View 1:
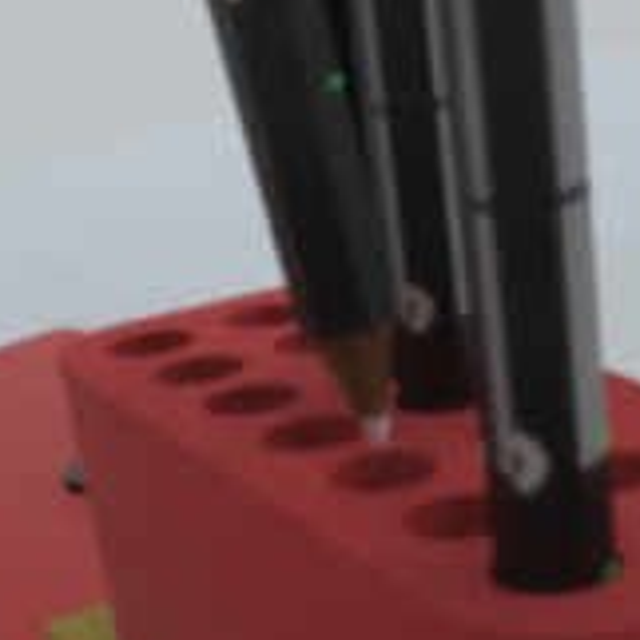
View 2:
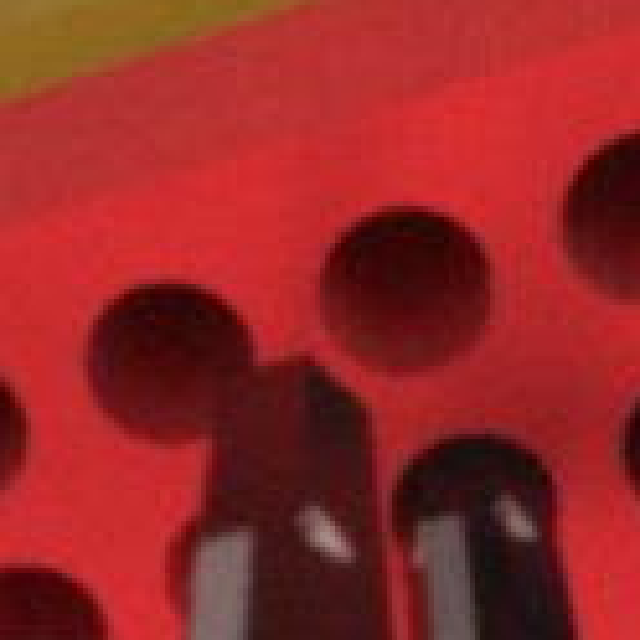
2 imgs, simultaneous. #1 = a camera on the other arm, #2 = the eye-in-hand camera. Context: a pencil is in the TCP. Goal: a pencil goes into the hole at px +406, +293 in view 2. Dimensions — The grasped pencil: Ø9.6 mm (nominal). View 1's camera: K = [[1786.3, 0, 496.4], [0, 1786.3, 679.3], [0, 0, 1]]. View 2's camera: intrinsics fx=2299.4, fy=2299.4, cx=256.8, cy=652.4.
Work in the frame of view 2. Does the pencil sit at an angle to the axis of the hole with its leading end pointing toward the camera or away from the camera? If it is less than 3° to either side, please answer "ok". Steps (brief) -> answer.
If it were straight, the pencil would be seen about 21° from end-on
It's seen about 14° from end-on
Its back end leans 21 - 14 = 7° toward the camera, so its leading end points away from the camera
Answer: away

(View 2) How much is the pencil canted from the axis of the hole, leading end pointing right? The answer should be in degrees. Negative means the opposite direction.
-1

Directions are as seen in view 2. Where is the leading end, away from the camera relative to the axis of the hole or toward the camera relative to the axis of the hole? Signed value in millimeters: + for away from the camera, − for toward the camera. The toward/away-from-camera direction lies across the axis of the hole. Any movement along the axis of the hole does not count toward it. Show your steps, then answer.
View 2: leading end at [288, 382], hole at [406, 293]
View 1: leading end at [380, 443], hole at [313, 433]
Let g be the gap along the axis, d the offset away from view 2's camera, and s the offset to the right in view 2
s ≈ -7.2 mm
In view 2 it looks 4.7 mm out along the axis: 0.32 g + 0.95 d + 0.08 s = 4.7
In view 1 it looks -1.8 mm out along the axis: 0.95 g + 0.03 d + 0.31 s = -1.8
Solving: g = 0.3 mm, d = 5.5 mm
Answer: 5.5
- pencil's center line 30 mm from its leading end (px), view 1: [296, 125]
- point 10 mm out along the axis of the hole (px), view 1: [298, 333]
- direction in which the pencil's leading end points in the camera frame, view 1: [0.22, 0.86, 0.45]
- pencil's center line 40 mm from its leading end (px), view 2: [284, 596]
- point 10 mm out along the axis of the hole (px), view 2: [411, 350]
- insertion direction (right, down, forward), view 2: [0.03, -0.46, 0.89]
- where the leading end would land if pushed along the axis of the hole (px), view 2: [288, 381]
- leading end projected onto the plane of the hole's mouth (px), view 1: [381, 445]
